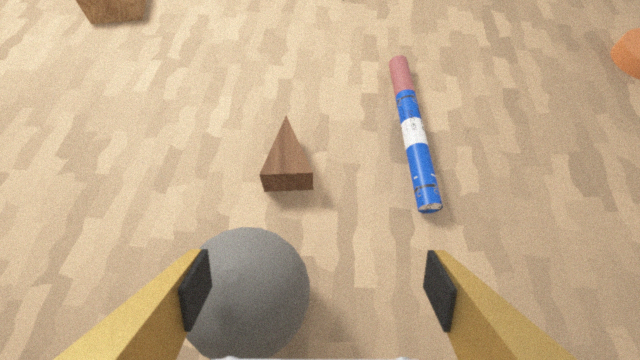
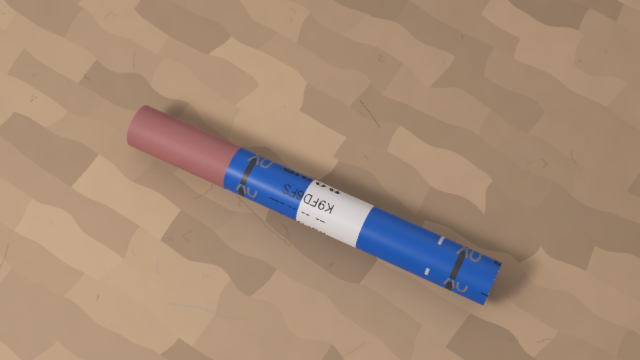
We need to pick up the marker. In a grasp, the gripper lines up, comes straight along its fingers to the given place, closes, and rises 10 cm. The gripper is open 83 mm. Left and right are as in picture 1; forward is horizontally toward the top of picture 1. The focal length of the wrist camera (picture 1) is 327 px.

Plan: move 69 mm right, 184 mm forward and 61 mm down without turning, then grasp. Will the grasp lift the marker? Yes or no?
Yes

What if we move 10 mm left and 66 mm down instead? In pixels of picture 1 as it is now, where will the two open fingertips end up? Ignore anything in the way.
(226, 299) and (374, 300)

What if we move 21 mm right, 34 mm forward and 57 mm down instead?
(283, 236) and (423, 237)

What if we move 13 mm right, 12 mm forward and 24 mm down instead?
(256, 255) and (433, 256)
